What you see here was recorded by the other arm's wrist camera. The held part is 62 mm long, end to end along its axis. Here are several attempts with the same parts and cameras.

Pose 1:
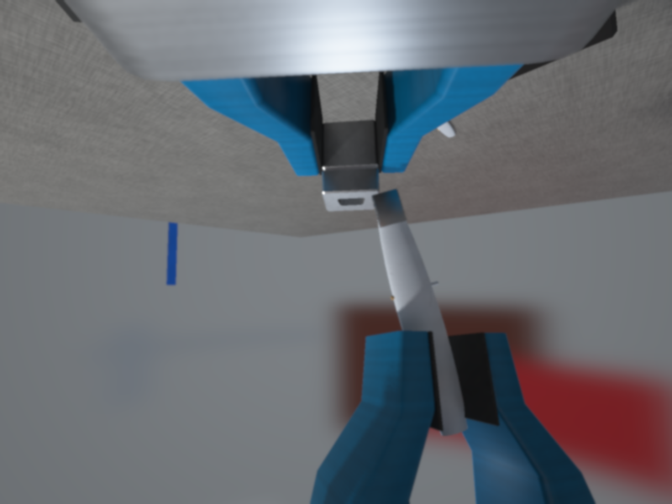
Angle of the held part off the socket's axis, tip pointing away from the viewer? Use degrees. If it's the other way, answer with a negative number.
-11.1

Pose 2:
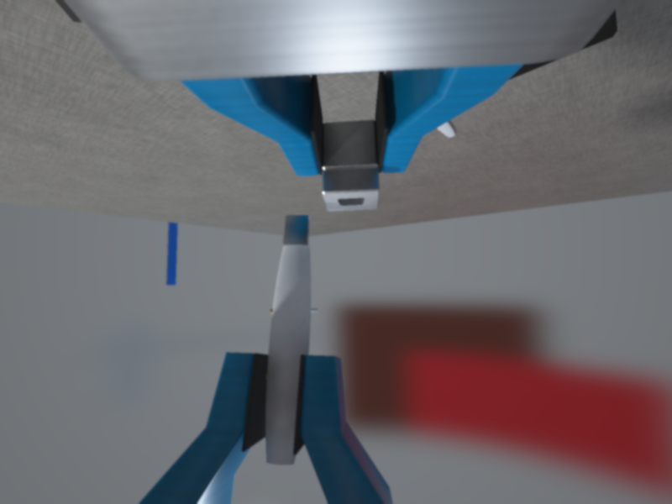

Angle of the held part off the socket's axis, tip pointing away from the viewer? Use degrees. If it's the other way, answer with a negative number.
-0.3

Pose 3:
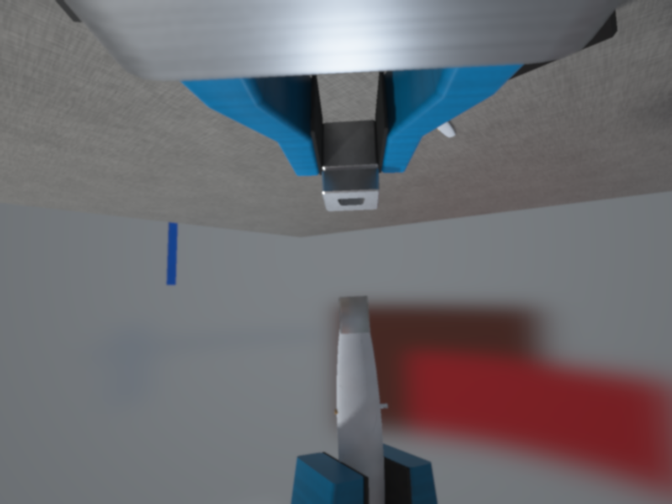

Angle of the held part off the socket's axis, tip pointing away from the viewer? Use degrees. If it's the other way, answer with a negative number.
-7.8

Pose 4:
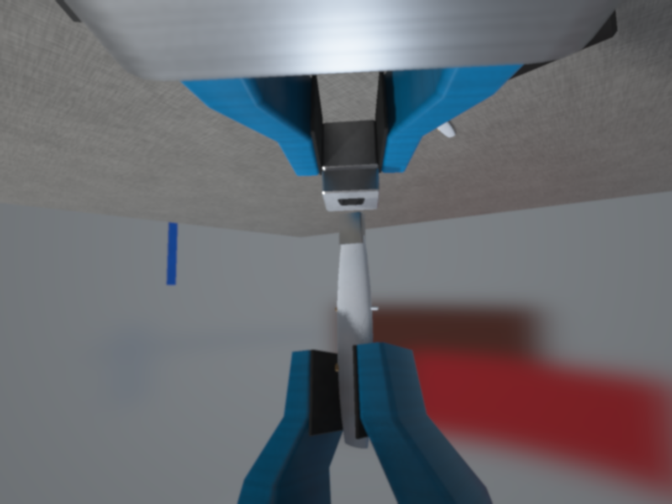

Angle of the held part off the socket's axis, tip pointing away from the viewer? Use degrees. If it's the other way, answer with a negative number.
-9.5

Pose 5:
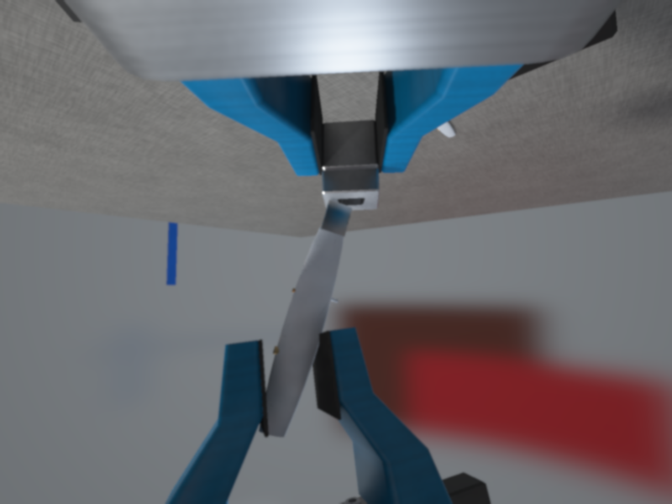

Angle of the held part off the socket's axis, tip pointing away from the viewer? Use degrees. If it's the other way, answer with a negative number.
-3.2

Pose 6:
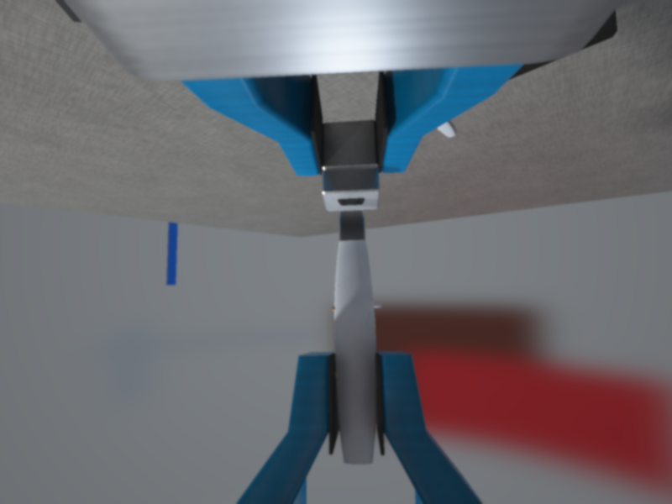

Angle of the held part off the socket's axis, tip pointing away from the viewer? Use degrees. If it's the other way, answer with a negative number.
0.0

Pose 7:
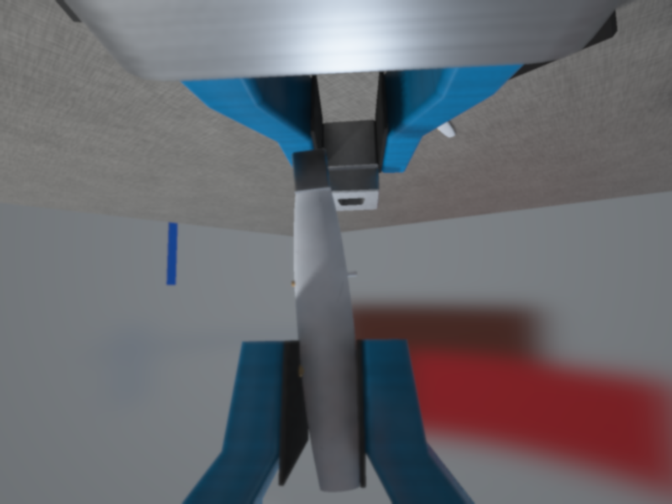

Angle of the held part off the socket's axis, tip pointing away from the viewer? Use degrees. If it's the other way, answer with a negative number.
-3.3

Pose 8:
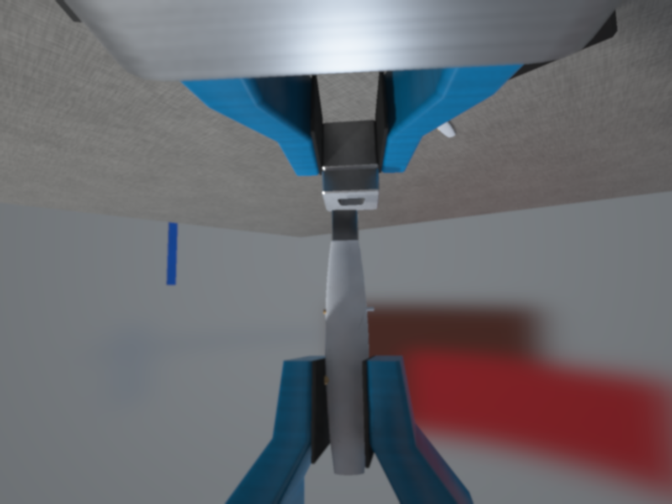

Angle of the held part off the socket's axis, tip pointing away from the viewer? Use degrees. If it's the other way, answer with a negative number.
0.0
